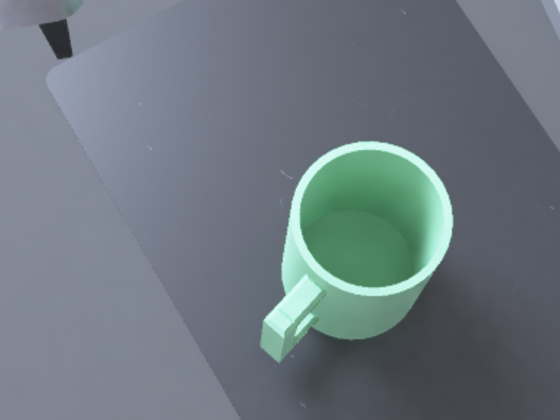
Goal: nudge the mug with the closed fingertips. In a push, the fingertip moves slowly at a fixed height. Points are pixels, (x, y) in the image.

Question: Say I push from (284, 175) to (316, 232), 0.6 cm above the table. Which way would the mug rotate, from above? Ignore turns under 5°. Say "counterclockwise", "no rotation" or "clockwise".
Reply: no rotation
